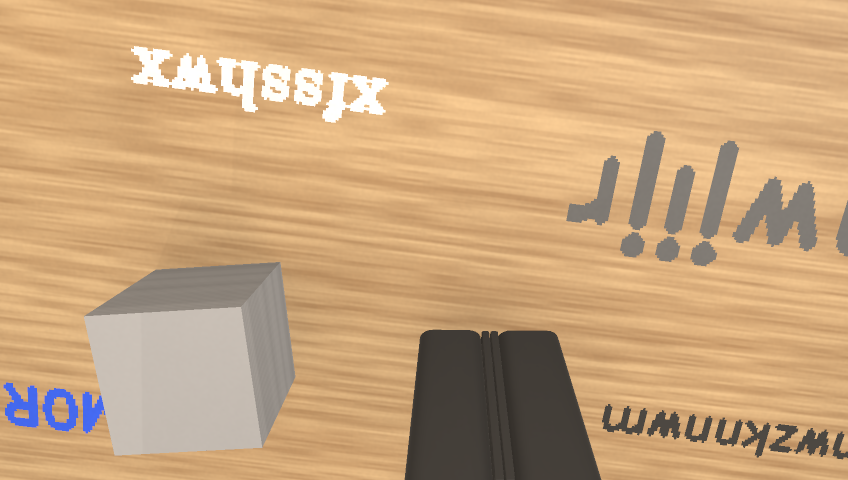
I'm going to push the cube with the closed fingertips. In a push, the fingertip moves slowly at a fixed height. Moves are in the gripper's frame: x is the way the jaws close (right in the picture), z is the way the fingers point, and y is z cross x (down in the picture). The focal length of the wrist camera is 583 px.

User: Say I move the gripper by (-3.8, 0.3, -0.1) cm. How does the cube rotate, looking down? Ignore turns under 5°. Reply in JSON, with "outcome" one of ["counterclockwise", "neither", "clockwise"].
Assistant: {"outcome": "clockwise"}
